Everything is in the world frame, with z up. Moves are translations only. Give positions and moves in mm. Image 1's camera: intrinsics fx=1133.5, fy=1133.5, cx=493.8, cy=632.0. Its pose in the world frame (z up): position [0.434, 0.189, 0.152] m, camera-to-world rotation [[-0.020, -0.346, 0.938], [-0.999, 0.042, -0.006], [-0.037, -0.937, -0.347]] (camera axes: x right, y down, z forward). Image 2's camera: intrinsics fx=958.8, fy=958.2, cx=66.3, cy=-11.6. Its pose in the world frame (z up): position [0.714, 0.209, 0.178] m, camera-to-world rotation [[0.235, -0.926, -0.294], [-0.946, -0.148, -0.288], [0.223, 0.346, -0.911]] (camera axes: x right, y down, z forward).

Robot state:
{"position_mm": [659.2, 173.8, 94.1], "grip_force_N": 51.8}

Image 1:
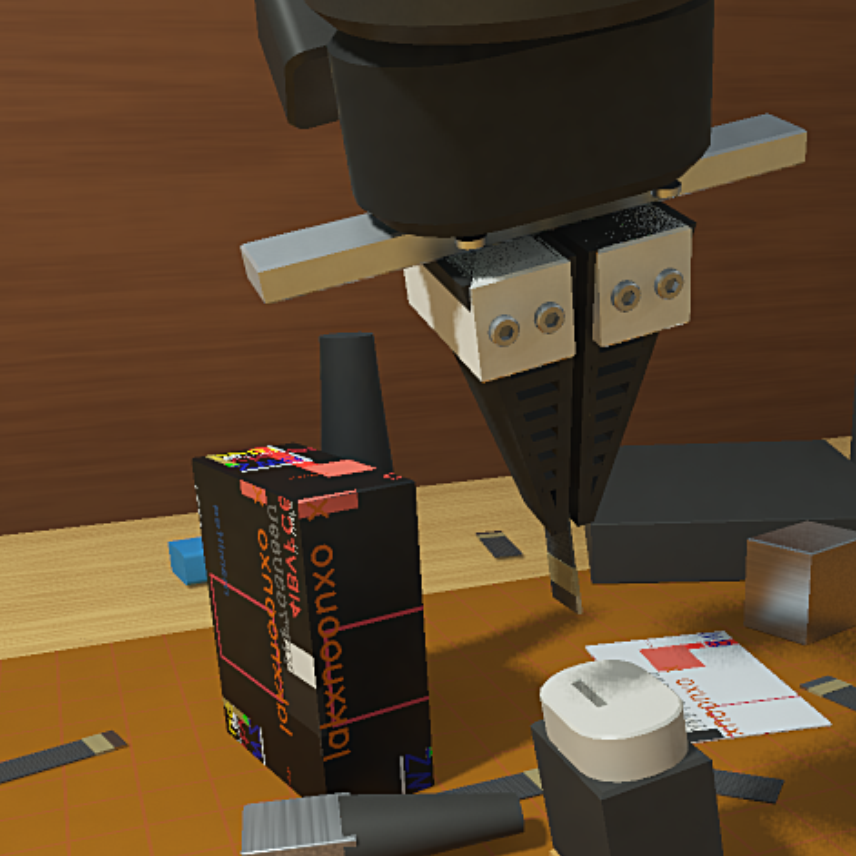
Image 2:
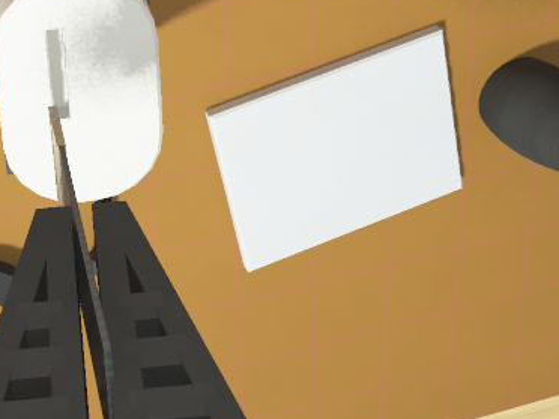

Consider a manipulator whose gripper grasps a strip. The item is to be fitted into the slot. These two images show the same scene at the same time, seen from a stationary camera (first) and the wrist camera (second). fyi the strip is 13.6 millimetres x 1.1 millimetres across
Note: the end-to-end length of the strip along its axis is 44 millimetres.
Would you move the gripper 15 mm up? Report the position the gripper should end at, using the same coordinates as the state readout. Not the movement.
[659.2, 173.8, 109.1]
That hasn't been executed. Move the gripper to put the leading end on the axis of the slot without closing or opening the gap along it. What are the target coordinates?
[659.8, 172.3, 94.3]
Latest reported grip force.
51.8 N
